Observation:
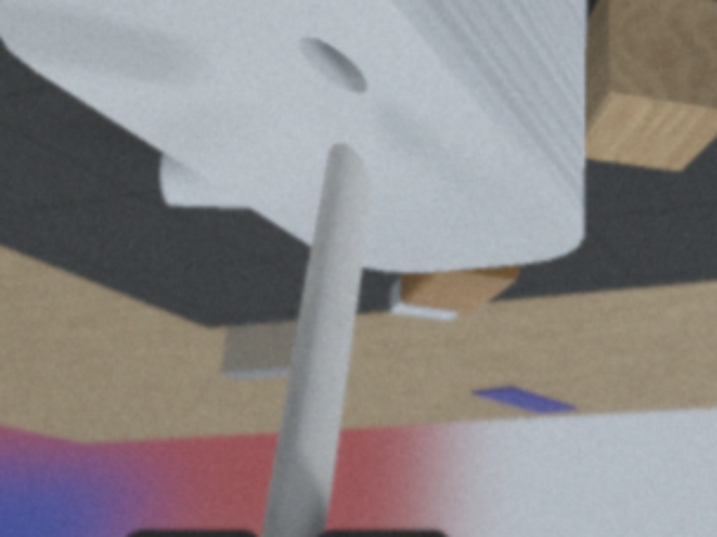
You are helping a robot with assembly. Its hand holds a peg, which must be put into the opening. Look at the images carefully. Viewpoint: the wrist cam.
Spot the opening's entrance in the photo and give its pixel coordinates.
(334, 66)
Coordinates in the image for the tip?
(349, 178)
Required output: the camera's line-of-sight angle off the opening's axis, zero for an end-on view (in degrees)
60.9 degrees
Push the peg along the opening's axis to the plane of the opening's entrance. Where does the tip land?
(359, 91)
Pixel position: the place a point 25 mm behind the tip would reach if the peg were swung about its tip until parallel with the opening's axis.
(316, 490)
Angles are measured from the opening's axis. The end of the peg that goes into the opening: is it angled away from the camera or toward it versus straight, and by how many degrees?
Away from the camera, 14.0°
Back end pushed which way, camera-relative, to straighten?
Away from the camera.
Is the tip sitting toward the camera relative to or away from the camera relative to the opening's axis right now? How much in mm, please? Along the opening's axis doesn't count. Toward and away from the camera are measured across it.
away, 3.7 mm
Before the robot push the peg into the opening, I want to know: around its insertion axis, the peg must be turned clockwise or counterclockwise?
Counterclockwise
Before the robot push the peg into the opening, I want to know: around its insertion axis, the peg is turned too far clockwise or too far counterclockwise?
Too far clockwise
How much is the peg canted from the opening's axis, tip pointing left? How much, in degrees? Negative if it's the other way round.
-2.3
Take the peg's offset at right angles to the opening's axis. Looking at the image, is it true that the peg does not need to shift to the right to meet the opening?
Yes
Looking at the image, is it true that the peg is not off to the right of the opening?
No
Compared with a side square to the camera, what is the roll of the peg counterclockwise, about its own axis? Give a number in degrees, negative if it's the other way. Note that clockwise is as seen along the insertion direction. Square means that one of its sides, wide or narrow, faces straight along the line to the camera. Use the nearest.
15.2
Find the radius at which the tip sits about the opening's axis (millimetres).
4.3 mm
